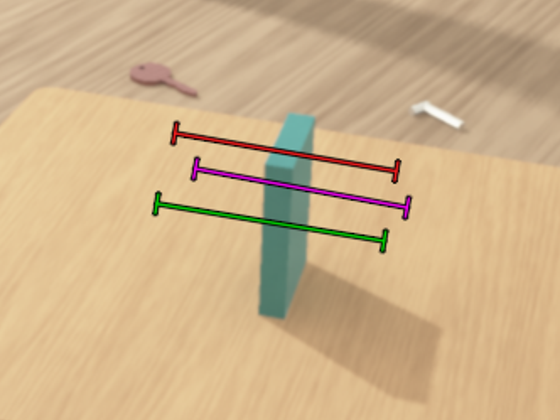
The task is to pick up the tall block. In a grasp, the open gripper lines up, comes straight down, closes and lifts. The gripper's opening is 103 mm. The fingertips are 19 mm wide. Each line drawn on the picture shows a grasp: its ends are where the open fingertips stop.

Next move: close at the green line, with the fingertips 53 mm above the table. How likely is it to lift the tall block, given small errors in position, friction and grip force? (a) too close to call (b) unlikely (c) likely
c
